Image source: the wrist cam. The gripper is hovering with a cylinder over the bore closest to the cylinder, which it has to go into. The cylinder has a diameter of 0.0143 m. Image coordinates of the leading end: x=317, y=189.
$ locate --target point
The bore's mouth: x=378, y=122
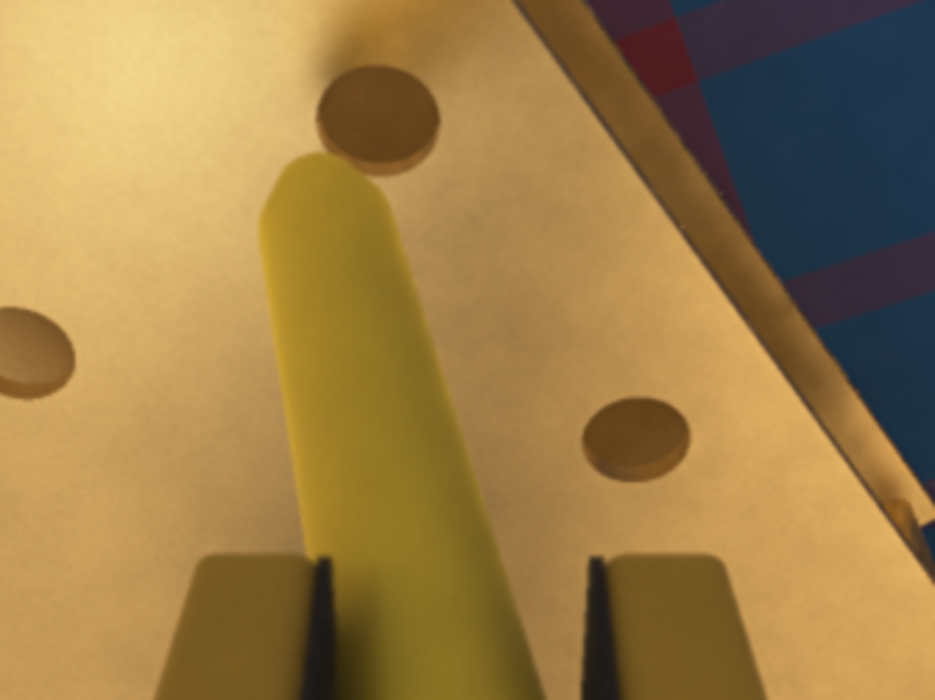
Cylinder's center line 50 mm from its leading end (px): x=385, y=480
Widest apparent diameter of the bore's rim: 125 px
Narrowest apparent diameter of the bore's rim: 111 px
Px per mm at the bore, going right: 8.5
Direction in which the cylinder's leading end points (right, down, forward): [-0.19, -0.52, 0.84]
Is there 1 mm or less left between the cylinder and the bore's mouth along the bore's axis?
No
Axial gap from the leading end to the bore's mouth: 15.0 mm
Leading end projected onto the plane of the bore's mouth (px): x=327, y=128
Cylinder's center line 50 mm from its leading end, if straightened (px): x=266, y=488
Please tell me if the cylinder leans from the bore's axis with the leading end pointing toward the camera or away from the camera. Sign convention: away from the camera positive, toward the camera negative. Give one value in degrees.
+1.8
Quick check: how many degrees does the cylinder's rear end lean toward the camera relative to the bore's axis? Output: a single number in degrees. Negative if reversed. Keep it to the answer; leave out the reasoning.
+1.8
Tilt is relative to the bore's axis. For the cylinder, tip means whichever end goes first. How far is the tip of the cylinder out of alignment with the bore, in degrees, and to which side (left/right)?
10.8 degrees, left
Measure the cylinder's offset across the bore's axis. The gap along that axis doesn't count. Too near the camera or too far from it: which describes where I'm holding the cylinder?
Too far from it.
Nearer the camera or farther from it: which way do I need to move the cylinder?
Nearer the camera.
